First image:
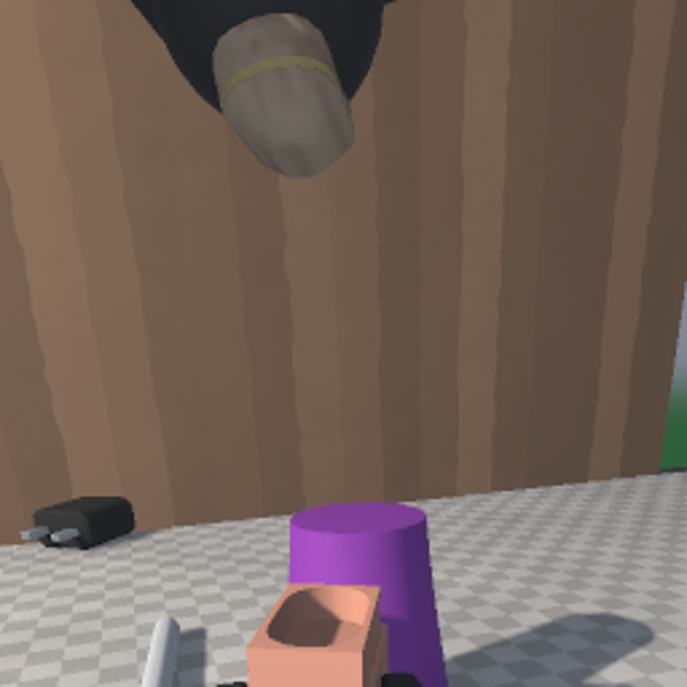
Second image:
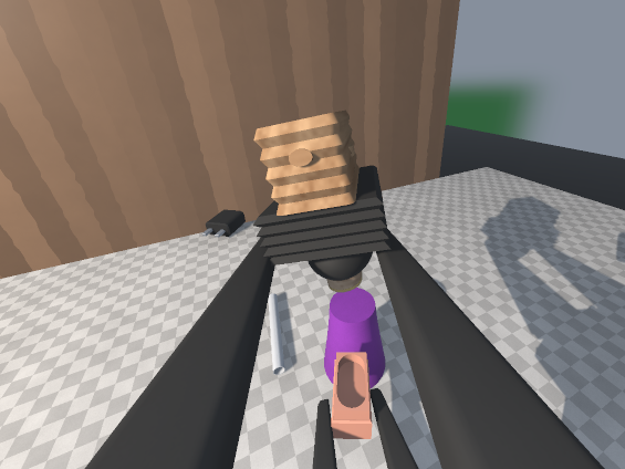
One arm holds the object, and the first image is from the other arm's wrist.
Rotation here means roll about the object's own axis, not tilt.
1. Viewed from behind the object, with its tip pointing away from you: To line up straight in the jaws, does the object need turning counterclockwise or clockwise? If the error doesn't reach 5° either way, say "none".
Counterclockwise
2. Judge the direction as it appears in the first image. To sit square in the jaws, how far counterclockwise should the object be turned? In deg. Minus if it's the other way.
-9
